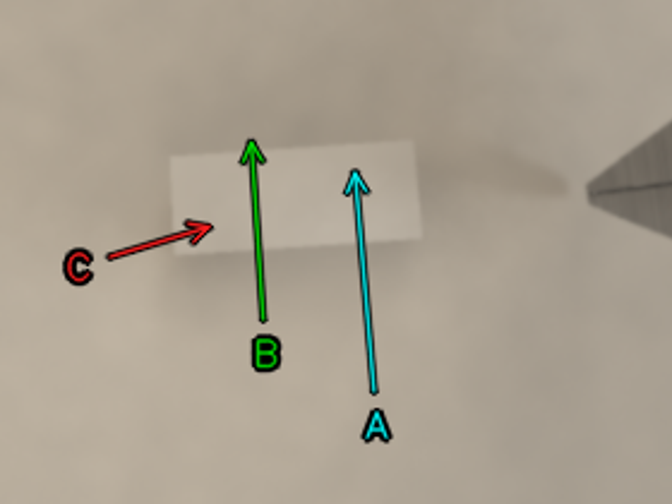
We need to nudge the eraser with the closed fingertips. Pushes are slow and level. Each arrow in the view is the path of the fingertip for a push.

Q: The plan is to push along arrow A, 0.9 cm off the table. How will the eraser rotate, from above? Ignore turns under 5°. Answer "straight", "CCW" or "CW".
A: CCW
